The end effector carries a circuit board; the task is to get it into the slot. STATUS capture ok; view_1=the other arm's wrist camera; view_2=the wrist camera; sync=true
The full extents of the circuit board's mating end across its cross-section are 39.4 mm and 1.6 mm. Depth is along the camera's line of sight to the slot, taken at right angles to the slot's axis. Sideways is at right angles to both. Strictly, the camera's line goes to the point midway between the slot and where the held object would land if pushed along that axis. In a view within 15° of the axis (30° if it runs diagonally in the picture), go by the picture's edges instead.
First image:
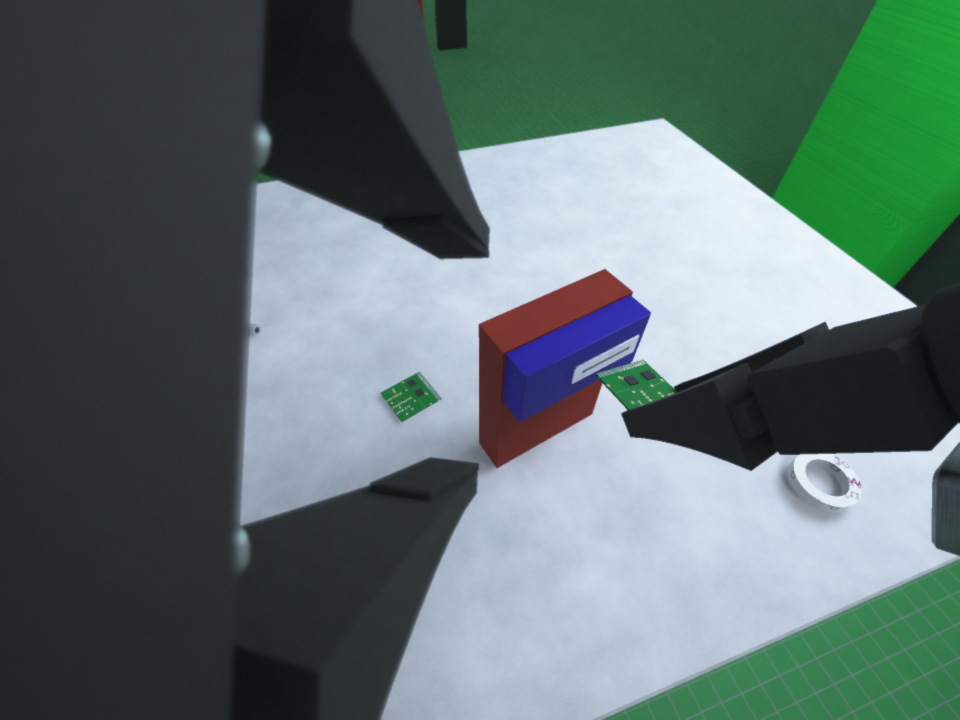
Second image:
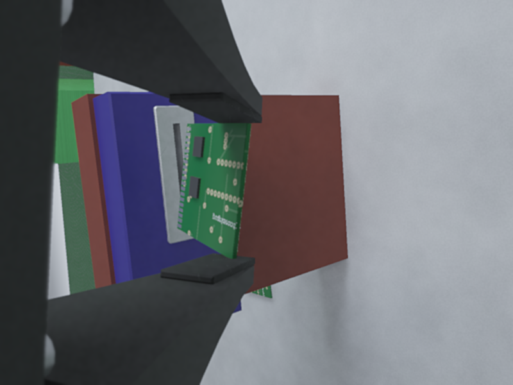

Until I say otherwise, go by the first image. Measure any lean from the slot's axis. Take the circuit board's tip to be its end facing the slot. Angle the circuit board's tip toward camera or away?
toward
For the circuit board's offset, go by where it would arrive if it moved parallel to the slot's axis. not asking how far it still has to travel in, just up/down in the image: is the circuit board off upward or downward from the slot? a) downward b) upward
b
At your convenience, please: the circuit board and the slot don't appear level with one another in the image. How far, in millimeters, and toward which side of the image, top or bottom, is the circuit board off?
Toward the top, 2.7 mm
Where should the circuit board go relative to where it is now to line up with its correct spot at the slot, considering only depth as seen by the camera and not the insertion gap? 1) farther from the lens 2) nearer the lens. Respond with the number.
1
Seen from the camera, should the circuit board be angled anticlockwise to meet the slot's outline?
Yes
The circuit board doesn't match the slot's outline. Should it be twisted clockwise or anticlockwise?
anticlockwise
